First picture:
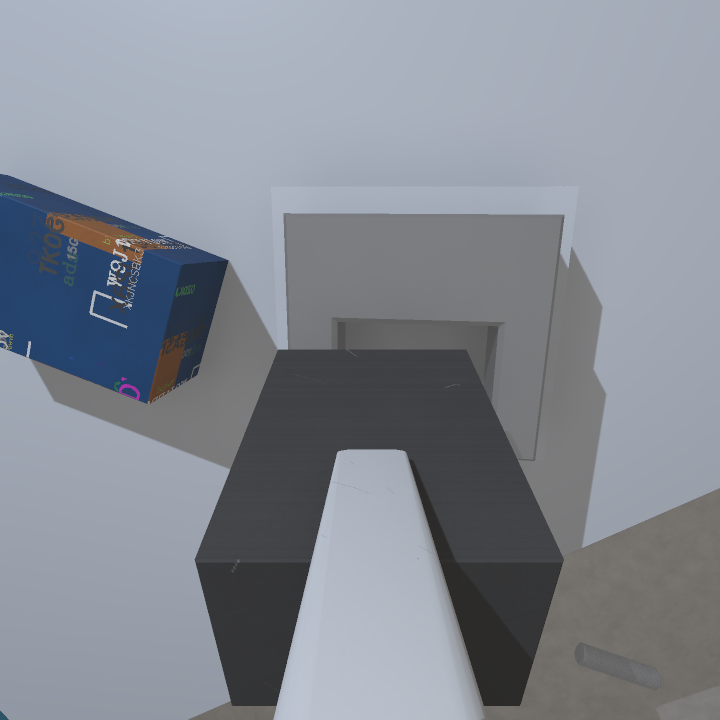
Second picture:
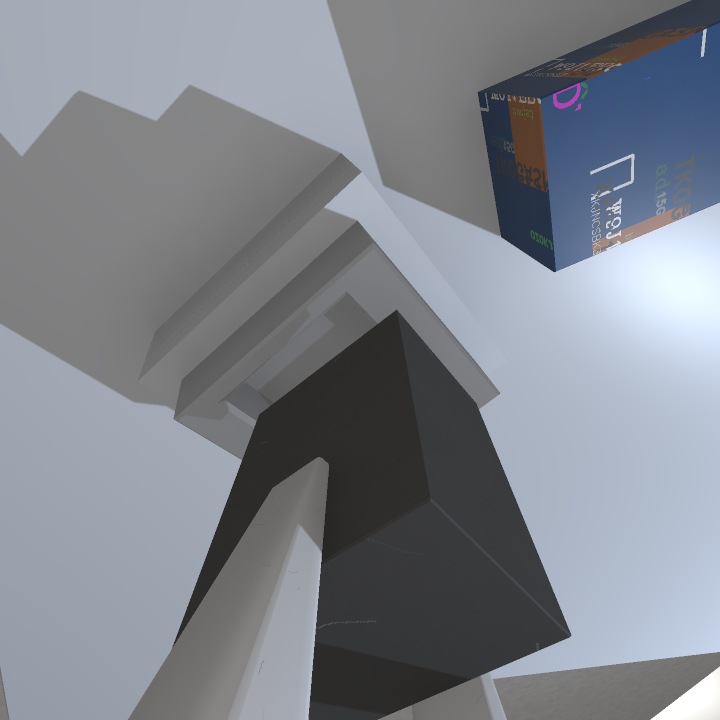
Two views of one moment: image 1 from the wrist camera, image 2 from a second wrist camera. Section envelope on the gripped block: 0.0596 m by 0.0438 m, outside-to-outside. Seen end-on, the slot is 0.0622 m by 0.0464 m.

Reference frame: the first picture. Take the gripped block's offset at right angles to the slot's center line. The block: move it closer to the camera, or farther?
Closer
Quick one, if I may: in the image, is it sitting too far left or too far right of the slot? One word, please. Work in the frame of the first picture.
left
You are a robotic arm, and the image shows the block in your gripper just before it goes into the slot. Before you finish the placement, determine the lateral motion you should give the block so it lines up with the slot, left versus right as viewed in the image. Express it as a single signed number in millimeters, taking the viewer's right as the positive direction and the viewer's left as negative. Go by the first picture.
+14 mm
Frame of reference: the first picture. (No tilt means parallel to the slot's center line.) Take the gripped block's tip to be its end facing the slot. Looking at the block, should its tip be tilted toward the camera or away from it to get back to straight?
away
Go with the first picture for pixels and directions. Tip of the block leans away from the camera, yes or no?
No
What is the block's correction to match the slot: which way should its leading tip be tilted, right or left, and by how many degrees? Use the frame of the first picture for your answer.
Right, 6.7 degrees
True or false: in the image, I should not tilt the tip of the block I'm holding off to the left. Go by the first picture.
True
